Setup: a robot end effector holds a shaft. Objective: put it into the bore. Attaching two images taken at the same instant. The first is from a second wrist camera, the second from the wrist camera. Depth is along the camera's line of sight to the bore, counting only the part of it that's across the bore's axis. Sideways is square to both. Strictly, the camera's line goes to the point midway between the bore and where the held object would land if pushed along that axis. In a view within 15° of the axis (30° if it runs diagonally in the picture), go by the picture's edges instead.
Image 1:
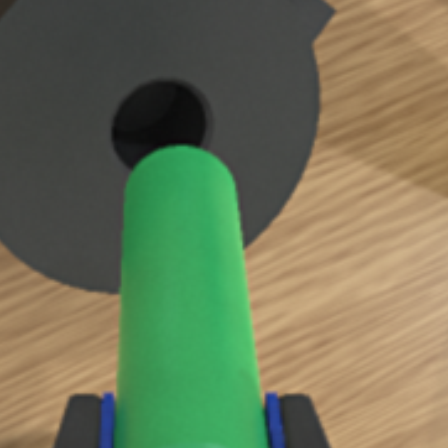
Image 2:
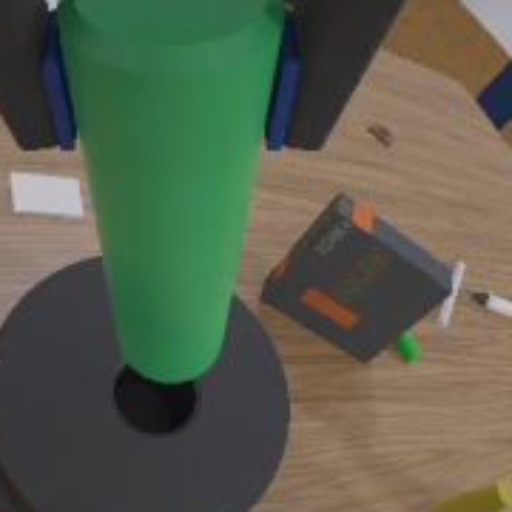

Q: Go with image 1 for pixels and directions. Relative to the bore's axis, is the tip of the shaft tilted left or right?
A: Right

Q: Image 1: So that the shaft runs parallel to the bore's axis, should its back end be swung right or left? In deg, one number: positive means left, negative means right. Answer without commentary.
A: -13

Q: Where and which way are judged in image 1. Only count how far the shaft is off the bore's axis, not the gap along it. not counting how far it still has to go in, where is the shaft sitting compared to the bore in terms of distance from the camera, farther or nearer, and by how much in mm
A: nearer, 4 mm

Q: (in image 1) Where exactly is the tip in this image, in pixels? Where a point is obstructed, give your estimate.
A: [180, 193]

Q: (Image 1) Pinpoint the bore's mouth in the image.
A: [160, 132]

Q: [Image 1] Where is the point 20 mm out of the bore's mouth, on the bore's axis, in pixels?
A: [183, 169]

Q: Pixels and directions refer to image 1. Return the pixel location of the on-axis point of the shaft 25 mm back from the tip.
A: [182, 255]

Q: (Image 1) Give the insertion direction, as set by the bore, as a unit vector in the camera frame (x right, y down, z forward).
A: [-0.26, -0.63, 0.74]

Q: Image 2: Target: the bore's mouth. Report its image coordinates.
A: [156, 391]

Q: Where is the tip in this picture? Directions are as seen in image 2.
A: [170, 337]

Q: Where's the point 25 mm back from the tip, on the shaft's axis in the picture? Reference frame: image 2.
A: [170, 288]

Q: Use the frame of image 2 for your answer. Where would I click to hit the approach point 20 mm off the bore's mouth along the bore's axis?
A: [175, 368]

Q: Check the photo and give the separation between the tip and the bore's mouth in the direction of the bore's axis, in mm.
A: 35

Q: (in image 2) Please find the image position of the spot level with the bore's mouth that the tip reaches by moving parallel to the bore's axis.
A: [139, 383]

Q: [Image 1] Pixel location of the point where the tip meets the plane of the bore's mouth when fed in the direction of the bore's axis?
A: [140, 126]
